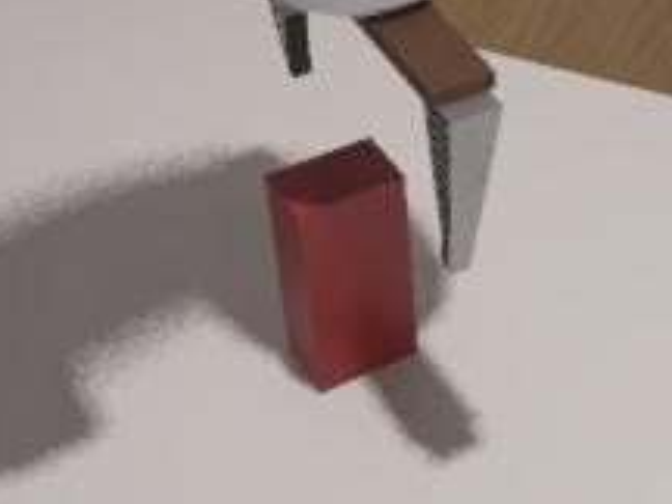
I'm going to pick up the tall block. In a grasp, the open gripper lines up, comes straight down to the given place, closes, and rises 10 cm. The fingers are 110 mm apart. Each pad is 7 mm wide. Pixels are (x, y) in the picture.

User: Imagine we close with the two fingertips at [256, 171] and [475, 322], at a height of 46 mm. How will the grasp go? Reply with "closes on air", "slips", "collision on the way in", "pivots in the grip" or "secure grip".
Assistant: secure grip
